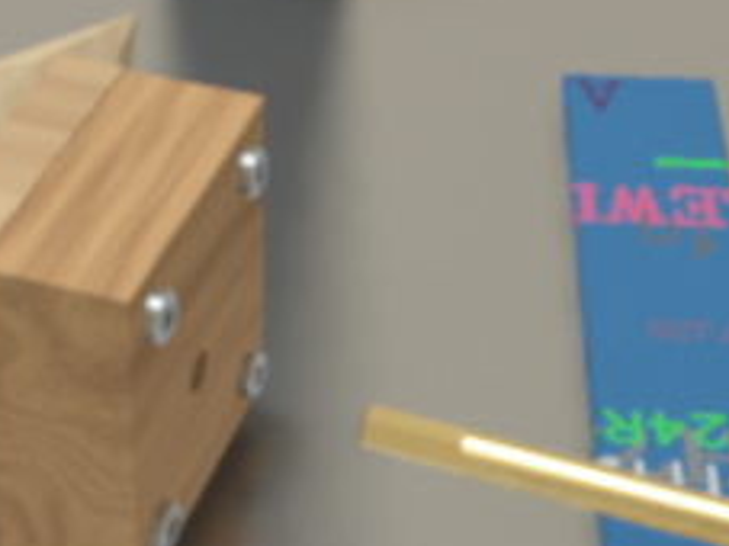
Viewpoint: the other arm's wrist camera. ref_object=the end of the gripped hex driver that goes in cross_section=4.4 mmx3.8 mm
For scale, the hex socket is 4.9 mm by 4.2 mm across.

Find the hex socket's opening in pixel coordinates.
x=198, y=371
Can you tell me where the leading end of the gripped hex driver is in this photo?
x=366, y=425
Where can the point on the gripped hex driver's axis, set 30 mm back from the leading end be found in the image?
x=677, y=509
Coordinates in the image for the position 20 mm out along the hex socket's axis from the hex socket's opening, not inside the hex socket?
x=394, y=418
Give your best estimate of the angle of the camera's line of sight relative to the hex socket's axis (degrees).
73.6°
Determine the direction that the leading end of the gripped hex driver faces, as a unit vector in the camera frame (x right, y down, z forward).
[-0.91, -0.21, 0.37]
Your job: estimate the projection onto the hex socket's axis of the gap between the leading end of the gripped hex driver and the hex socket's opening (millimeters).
17 mm
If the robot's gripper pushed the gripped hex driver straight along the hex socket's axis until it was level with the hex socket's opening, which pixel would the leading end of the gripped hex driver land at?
x=198, y=384
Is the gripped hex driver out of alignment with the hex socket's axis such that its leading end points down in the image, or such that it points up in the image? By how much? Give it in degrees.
up, 1.4°
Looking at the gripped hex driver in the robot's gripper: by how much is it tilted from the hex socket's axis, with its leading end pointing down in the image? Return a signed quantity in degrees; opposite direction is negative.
-1.4
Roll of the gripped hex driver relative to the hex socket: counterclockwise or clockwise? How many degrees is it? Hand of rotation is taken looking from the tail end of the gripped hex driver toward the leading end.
Hard to tell from this view: probably between 3.0° clockwise and 30.0° counterclockwise. I'd look again from closer, or from another side.
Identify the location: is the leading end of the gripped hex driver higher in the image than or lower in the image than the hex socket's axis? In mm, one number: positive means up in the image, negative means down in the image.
-1
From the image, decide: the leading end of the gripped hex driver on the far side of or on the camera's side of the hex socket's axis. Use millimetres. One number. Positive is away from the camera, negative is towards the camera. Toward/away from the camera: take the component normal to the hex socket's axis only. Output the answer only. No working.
1
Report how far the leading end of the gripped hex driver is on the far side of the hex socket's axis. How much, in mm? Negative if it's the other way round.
1
